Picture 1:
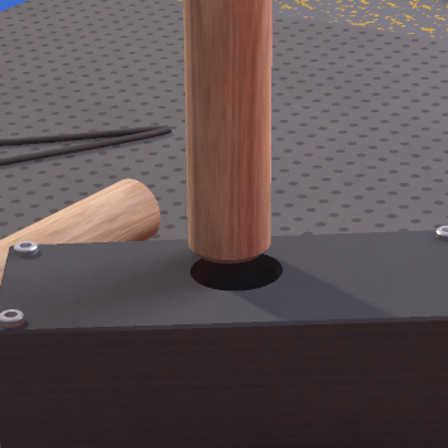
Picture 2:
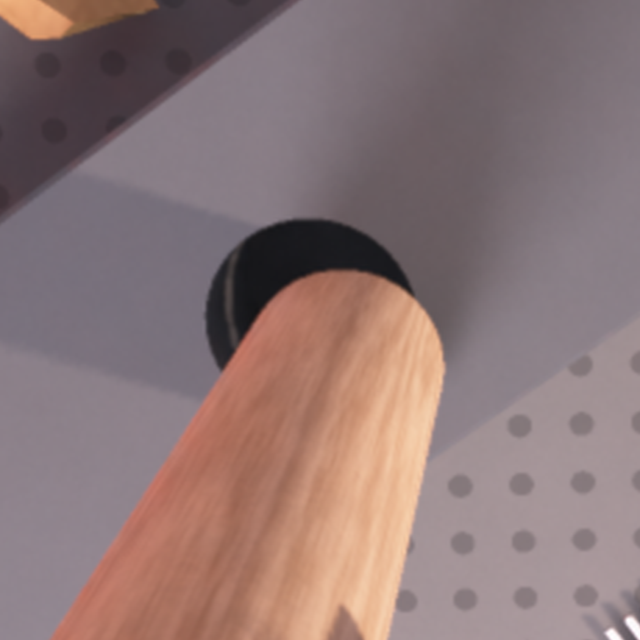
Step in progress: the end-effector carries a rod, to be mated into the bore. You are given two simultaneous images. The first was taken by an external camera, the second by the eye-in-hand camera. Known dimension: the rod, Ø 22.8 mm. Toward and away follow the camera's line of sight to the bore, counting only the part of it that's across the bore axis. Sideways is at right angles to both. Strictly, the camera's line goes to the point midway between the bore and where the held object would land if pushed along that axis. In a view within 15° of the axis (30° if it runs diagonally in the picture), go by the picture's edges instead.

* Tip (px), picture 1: x=229, y=249
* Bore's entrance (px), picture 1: x=236, y=270
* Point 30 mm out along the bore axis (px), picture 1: x=233, y=169
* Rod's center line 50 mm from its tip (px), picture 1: x=228, y=77
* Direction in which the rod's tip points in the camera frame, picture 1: [0.05, 0.90, 0.44]
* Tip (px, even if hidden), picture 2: x=347, y=360
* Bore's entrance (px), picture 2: x=311, y=322
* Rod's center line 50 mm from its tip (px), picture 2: x=277, y=529
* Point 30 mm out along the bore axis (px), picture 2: x=272, y=398
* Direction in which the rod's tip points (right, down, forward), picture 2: [0.01, -0.26, 0.97]
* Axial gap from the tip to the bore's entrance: 4 mm
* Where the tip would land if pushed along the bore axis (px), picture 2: x=351, y=351
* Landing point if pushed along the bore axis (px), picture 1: x=229, y=261

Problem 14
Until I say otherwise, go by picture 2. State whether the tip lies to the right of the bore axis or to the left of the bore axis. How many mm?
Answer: Right, 6 mm

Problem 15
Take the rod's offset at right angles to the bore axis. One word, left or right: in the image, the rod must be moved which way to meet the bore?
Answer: left

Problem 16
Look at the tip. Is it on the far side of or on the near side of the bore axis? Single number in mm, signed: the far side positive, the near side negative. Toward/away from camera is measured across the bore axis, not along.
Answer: 1

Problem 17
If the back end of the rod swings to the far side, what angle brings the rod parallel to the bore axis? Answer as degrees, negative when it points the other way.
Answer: -1.1

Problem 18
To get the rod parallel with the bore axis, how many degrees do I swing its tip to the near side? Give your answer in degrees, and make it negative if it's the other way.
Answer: -1.1

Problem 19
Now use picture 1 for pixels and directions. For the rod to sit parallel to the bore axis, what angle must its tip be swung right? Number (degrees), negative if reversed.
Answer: 1.0
